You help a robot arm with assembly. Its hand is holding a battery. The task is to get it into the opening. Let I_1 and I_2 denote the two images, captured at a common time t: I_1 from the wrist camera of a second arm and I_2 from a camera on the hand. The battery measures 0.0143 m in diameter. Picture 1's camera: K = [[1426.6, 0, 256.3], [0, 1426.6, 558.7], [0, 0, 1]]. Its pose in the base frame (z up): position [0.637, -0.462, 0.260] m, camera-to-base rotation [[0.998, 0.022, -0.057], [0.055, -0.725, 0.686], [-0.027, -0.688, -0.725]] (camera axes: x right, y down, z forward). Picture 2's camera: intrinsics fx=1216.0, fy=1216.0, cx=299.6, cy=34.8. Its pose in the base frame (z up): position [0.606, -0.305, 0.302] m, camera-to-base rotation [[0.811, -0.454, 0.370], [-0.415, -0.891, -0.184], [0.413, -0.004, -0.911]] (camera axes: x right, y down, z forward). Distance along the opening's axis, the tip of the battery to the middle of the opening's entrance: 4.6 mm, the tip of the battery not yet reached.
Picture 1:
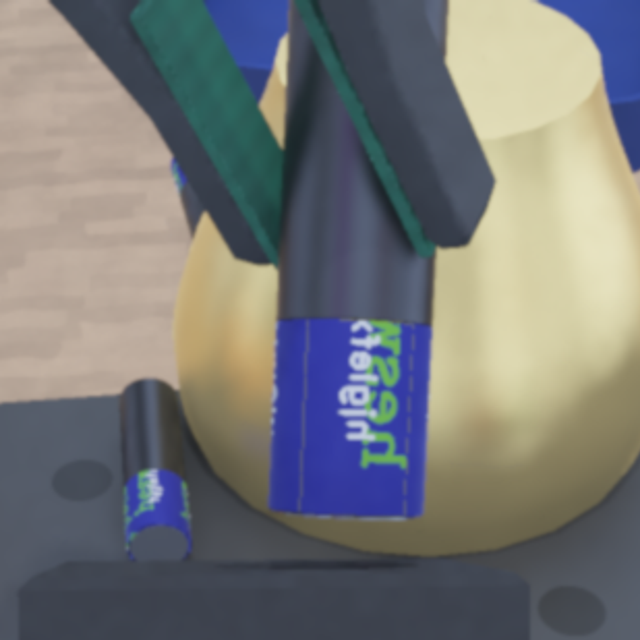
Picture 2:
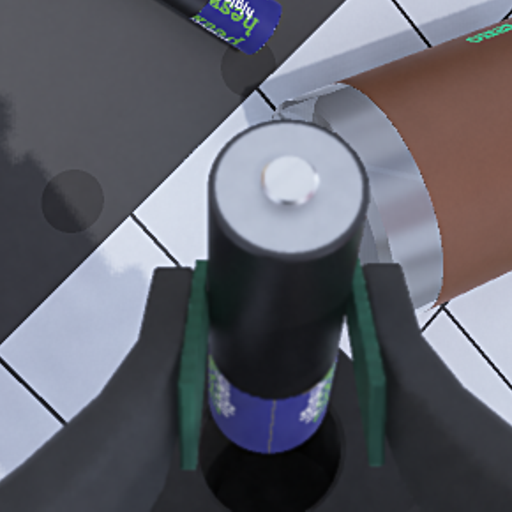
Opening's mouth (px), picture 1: (315, 565)
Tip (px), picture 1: (345, 514)
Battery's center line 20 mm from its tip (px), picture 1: (355, 294)
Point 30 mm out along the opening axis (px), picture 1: (313, 228)
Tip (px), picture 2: (268, 394)
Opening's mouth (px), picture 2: (269, 446)
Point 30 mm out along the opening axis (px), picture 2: (258, 343)
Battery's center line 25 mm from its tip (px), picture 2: (277, 306)
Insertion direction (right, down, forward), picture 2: [0.02, 0.61, 0.79]
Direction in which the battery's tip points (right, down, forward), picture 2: [-0.06, 0.60, 0.80]
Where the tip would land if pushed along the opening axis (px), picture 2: (269, 408)
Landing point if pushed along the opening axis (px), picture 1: (345, 563)
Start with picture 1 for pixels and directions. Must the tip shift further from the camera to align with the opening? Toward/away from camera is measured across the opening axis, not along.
No
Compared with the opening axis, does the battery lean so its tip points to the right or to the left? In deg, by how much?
2.9 degrees left
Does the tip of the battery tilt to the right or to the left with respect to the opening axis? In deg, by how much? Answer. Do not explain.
2.9 degrees left
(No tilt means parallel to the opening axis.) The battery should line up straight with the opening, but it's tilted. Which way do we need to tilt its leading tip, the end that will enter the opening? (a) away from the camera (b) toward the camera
b
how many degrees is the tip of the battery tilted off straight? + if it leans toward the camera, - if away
-3.3°
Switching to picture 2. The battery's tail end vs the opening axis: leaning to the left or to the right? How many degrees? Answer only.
4.1 degrees right
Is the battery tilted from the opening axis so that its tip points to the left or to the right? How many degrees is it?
4.1 degrees left
